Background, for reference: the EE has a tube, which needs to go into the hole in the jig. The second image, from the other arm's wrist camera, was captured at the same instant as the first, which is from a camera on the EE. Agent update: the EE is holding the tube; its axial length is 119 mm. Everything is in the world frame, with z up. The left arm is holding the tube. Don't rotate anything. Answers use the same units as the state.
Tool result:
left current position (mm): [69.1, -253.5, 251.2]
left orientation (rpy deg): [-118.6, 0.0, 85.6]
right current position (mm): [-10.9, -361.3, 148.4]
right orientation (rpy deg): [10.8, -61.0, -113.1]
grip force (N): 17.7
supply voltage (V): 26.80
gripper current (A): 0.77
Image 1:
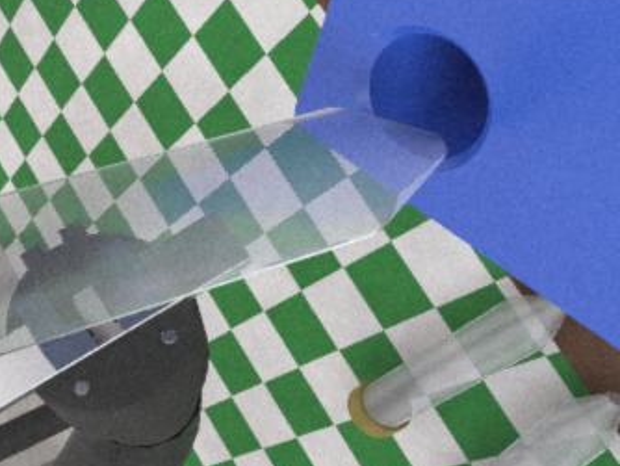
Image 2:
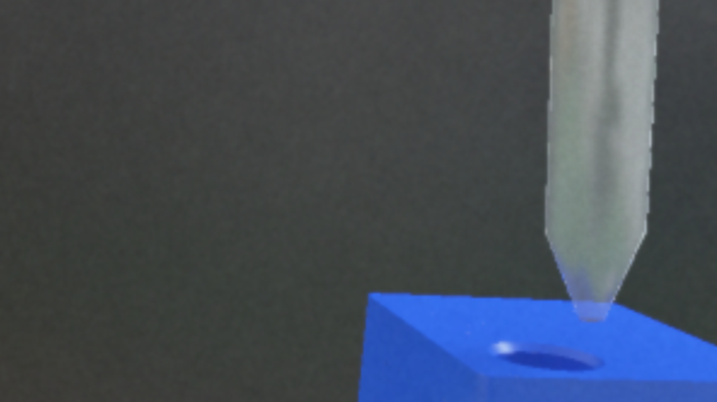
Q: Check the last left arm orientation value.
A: [-118.6, 0.0, 85.6]
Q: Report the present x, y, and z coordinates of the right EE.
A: [-10.9, -361.3, 148.4]
